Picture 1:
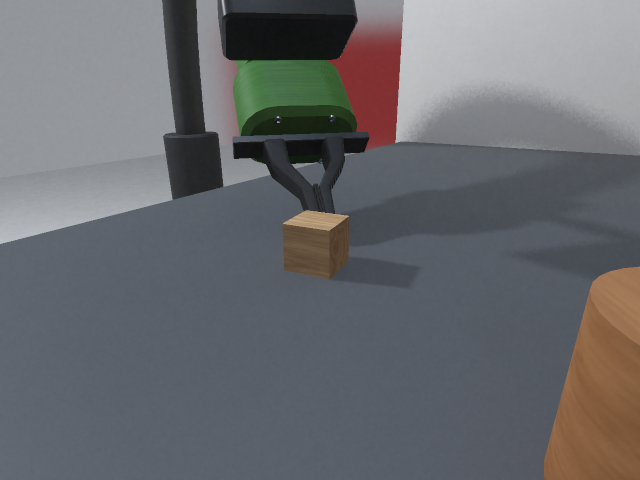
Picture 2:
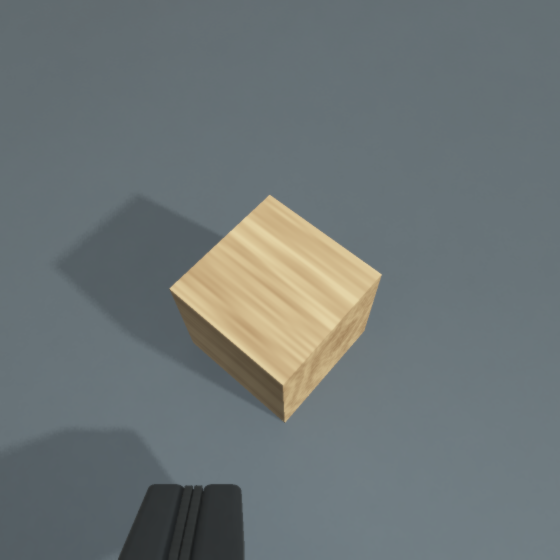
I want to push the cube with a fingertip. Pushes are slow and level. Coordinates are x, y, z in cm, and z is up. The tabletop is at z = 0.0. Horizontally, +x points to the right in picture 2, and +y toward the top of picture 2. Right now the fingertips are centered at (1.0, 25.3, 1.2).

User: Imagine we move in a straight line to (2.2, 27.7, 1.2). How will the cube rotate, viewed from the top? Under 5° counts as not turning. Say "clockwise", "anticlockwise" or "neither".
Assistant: anticlockwise

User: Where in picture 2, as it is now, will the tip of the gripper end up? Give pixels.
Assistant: (273, 366)

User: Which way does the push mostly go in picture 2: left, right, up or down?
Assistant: up

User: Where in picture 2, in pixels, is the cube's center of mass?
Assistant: (277, 312)

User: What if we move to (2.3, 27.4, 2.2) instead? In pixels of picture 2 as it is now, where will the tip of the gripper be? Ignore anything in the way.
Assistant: (282, 366)

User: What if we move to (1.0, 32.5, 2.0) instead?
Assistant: (215, 120)

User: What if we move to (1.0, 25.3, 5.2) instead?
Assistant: (129, 480)

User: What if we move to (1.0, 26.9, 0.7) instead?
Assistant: (204, 420)
